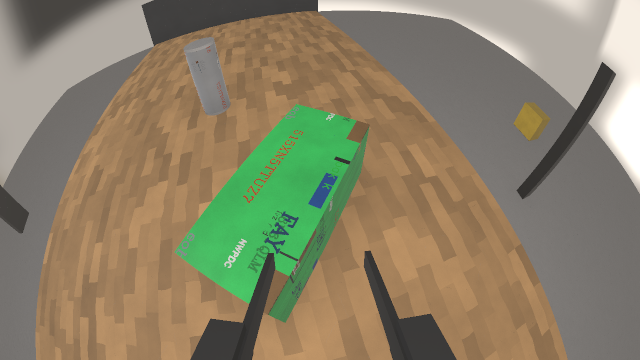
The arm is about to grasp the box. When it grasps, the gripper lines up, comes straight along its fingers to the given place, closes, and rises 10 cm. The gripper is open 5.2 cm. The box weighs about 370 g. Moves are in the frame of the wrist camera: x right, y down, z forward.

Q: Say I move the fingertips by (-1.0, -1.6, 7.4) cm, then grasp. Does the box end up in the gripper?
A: No

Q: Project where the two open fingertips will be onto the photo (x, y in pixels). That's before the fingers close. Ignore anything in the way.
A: (278, 214) and (338, 213)

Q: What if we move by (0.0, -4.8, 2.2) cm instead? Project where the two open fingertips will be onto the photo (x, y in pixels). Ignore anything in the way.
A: (279, 177) and (359, 176)

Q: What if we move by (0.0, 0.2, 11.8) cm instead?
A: (295, 226) and (344, 225)

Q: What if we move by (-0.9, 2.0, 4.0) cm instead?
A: (273, 266) and (341, 266)

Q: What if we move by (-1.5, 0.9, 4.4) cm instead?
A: (266, 251) and (333, 251)

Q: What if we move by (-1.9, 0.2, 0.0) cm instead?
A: (244, 261) and (331, 261)

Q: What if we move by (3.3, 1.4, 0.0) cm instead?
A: (331, 283) and (413, 276)

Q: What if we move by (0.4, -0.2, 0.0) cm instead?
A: (281, 256) and (370, 253)

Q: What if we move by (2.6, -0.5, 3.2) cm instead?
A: (319, 239) and (391, 235)
